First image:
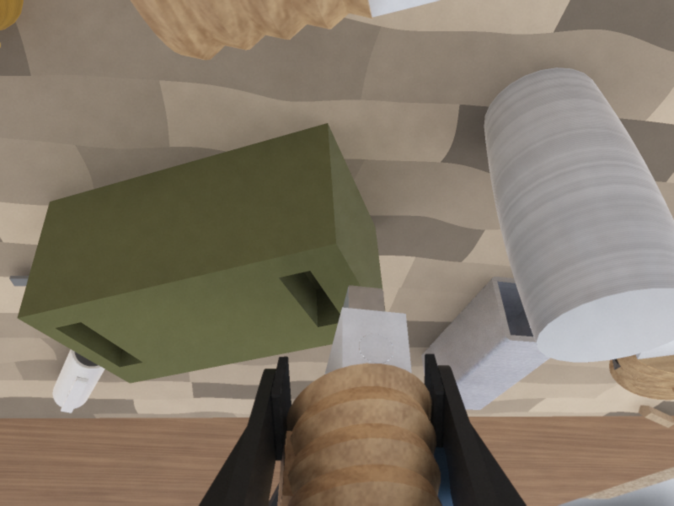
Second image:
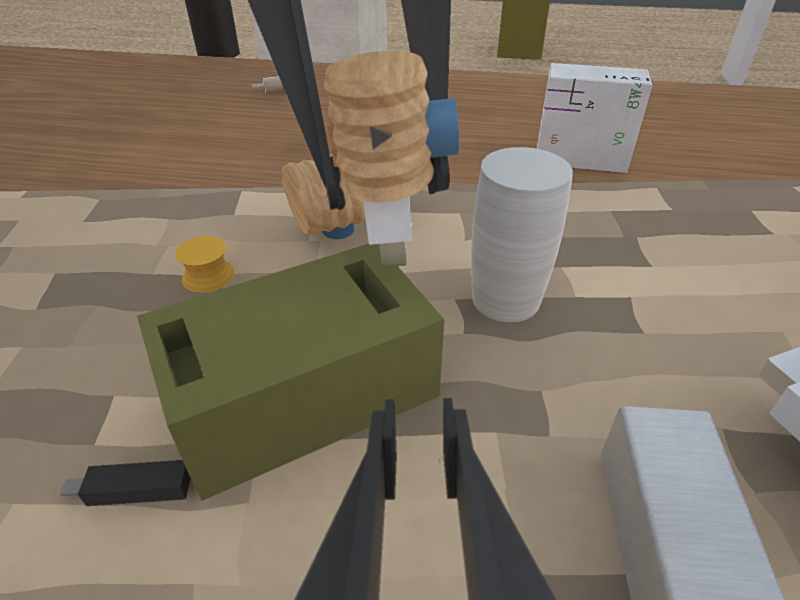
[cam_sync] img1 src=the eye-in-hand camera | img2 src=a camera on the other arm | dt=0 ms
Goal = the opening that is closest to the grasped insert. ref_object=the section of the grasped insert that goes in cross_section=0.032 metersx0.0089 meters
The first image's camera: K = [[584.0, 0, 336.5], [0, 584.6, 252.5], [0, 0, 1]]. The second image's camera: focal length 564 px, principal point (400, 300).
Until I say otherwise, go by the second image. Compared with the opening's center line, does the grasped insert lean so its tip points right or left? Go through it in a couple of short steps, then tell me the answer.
Tip at (394, 247)
50 mm back along its center line: (379, 114)
If it were straight, that would be at (392, 121)
The difference has a component of 12.3 px left
At about 3.03 px/mm, that's 12.3 / 3.03 = 4.1 mm
Its back end leans asin(4.1 / 50) = 5° that way, so its tip points right
So: right
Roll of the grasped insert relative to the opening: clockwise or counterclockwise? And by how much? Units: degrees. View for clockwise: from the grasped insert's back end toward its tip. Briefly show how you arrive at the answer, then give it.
Across its tip, its midline runs from (383, 248) to (405, 246)
Matched to the opening, that would run from (384, 250) to (404, 244)
So it's rolled about 27° clockwise
So: clockwise, 27°
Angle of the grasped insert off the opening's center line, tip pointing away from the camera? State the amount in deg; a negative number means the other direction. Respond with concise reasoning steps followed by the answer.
If it were straight, the grasped insert would be seen about 54° from end-on
It's seen about 63° from end-on
Its back end leans 63 - 54 = 9° farther from the camera, so its tip points closer to the camera
So: -9
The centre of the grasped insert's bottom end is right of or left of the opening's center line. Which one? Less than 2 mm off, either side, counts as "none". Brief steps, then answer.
Tip at (394, 247), opening at (370, 285)
Gap along the axis ≈ 11.4 mm
Pushed straight in, it lands at (394, 270)
Its miss has a component of 24.6 px right
Scale that way ≈ 2.56 px/mm
Offset = 24.6 / 2.56 = 9.6 mm
So: right
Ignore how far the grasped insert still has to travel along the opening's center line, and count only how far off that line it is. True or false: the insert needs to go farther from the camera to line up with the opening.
False
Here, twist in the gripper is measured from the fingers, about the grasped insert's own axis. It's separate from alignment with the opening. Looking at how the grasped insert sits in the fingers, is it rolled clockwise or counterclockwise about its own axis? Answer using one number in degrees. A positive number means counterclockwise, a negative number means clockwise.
-11
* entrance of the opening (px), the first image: (314, 301)
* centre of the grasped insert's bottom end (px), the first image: (354, 322)
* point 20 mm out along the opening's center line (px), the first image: (317, 365)
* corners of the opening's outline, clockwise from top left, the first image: (278, 277), (310, 270), (345, 321), (317, 327)
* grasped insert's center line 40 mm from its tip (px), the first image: (358, 467)
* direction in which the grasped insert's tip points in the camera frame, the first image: [0.00, -0.73, 0.69]
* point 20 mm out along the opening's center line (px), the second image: (368, 242)
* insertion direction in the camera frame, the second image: [0.01, 0.75, 0.66]
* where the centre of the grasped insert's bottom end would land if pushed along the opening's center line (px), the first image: (351, 286)
